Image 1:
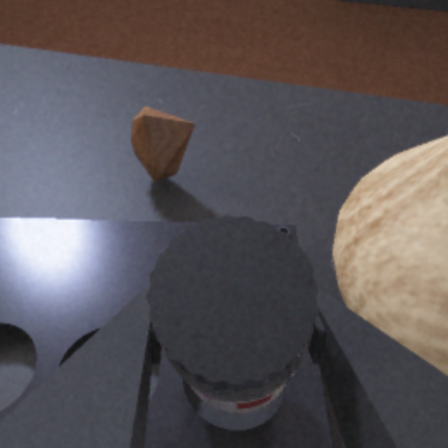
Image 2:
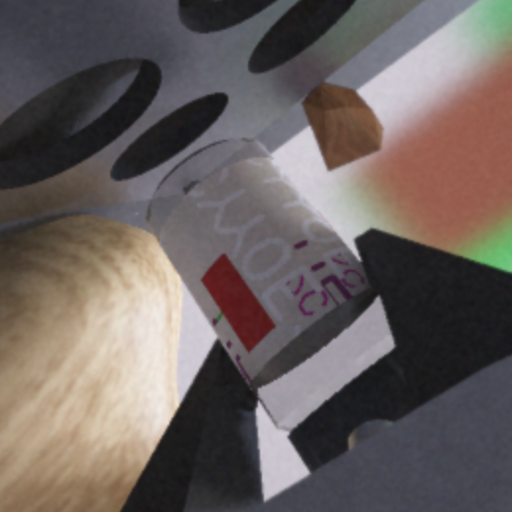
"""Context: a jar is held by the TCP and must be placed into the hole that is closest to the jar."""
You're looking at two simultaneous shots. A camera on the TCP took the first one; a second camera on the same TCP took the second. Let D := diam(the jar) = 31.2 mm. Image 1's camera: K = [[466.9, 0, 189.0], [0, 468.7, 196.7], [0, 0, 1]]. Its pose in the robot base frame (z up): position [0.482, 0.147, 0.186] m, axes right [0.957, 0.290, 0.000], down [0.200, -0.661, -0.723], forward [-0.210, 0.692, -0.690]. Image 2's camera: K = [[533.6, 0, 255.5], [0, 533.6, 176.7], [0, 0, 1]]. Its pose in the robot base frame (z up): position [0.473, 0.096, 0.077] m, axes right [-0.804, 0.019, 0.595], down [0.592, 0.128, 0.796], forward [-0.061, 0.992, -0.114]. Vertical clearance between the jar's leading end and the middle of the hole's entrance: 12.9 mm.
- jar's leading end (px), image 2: (204, 183)
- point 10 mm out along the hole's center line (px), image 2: (197, 173)
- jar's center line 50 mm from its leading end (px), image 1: (233, 312)
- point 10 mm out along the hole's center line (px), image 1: (235, 360)
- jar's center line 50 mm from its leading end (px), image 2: (345, 376)
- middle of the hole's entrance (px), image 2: (171, 138)
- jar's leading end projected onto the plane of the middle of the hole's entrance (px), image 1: (233, 376)
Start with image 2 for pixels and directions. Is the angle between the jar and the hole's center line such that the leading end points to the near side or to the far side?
far side
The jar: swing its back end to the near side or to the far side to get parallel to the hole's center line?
far side
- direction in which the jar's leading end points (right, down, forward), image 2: [-0.56, -0.70, 0.43]
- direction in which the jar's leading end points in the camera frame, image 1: [0.10, 0.47, 0.88]
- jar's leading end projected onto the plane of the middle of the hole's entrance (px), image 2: (171, 138)
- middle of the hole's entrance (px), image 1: (233, 375)
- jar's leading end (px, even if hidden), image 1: (236, 355)
